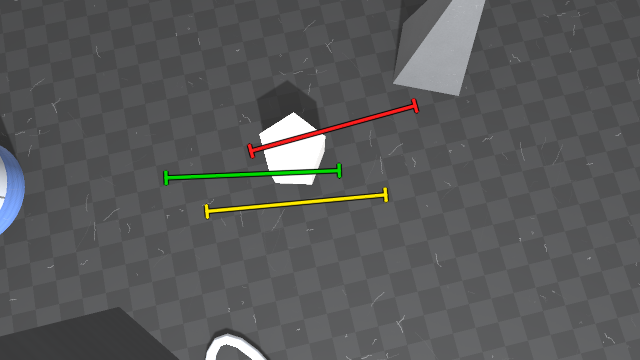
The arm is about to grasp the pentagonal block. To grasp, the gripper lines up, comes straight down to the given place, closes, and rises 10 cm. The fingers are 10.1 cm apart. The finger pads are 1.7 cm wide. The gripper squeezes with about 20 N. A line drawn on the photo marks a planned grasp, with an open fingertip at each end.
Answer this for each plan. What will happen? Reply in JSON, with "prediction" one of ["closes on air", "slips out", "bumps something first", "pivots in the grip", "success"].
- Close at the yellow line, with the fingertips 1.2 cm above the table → {"prediction": "closes on air"}
